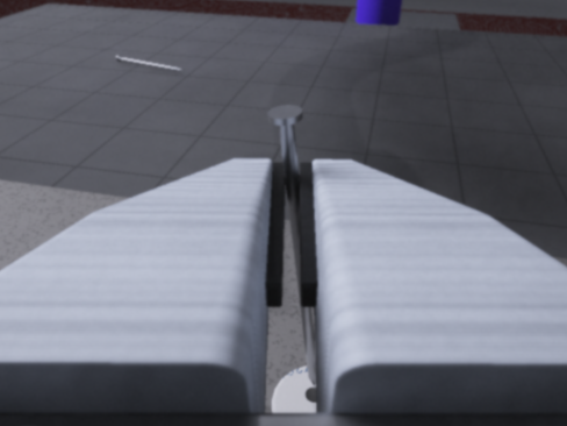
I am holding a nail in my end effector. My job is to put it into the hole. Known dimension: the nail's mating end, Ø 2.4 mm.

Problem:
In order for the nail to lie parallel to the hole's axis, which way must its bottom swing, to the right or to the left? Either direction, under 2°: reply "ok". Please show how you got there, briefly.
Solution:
Bottom at (314, 385)
50 mm back along its center line: (295, 212)
If it were straight, that would be at (324, 210)
The difference has a component of 28.4 px to the left
At about 5.79 px/mm, that's 28.4 / 5.79 = 4.9 mm
Its upper end leans asin(4.9 / 50) = 6° that way, so its bottom points to the right
Answer: left

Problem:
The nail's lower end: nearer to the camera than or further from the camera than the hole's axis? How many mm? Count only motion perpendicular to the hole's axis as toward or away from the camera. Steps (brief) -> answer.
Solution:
Bottom at (314, 385), hole at (313, 394)
Gap along the axis ≈ 2.4 mm
Pushed straight in, it lands at (313, 391)
Its miss has a component of 3.3 px further from the camera
Scale that way ≈ 3.72 px/mm
Offset = 3.3 / 3.72 = 0.9 mm
Answer: 0.9 mm further

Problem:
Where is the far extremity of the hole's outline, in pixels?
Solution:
(314, 386)

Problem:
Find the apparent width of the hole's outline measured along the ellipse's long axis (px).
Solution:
18

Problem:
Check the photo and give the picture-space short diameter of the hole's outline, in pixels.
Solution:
16

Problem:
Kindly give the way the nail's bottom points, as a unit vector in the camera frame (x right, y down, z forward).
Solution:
[0.08, 0.81, 0.59]

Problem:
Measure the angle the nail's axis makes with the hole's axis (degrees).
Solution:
6
